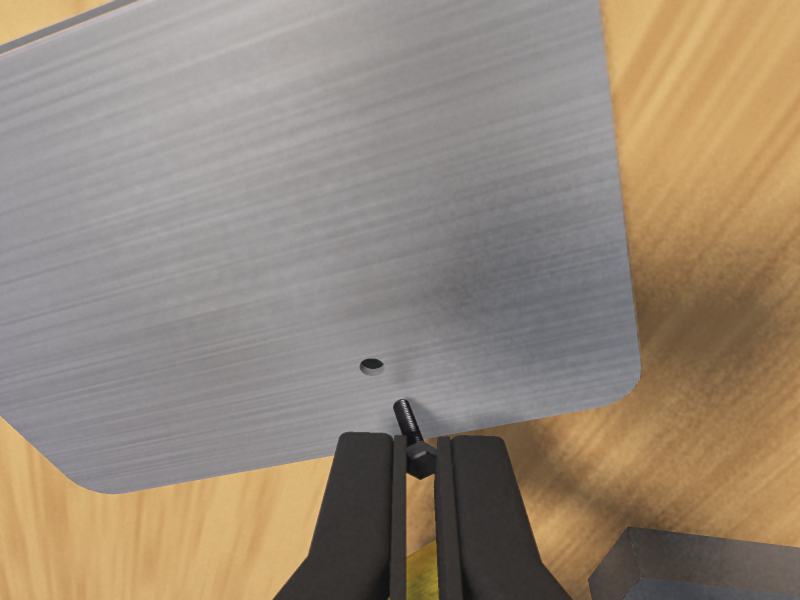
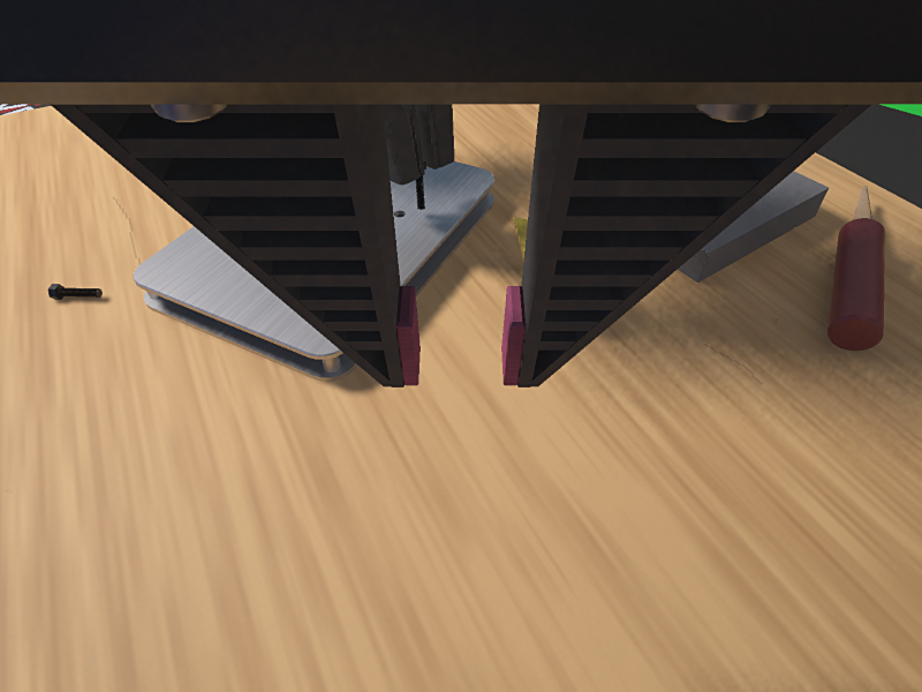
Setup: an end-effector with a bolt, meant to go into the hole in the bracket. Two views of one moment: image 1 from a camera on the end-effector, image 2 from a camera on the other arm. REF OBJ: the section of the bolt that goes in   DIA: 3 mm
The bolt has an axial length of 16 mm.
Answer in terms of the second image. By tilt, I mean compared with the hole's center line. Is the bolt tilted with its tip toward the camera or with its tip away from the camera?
It's tilted 20° with its tip toward the camera.

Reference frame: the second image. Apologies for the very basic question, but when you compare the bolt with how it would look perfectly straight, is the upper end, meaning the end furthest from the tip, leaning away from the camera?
Yes

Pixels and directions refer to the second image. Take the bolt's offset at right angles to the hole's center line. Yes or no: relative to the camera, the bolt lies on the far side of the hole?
No

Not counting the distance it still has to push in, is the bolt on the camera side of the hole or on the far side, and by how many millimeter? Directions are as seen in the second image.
On the camera side, 1.8 mm.

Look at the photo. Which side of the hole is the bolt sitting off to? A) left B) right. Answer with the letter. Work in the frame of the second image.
B
